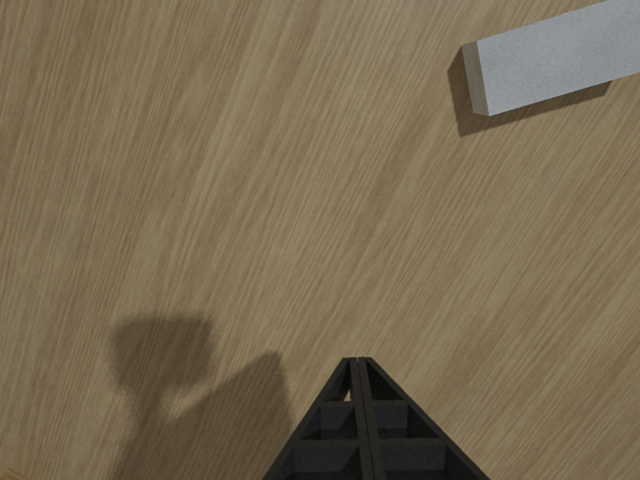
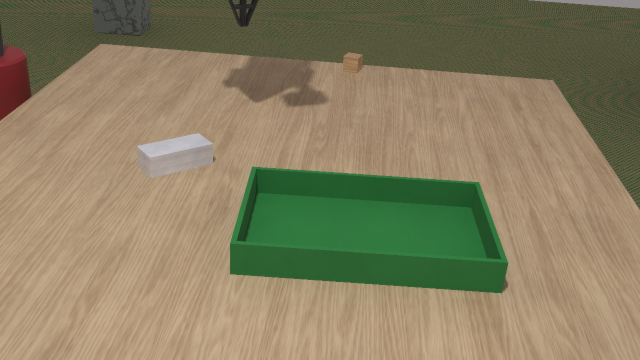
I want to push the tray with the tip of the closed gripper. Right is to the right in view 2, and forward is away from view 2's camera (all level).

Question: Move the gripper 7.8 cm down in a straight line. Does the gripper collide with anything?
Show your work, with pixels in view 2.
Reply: Path of the gripper's tip: (242, 25) to (242, 101)
Height above the table: 10.5 cm to 2.6 cm
Nothing is in the way.
Answer: No.
